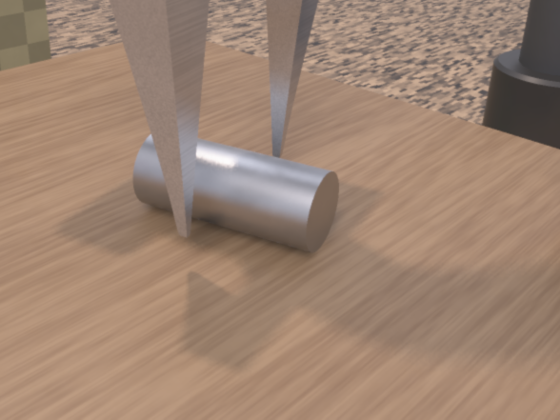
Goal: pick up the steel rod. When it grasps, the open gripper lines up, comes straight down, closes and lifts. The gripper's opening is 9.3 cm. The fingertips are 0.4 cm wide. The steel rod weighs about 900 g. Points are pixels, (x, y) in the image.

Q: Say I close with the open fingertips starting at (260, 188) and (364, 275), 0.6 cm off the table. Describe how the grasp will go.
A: It slips out as the fingers close.
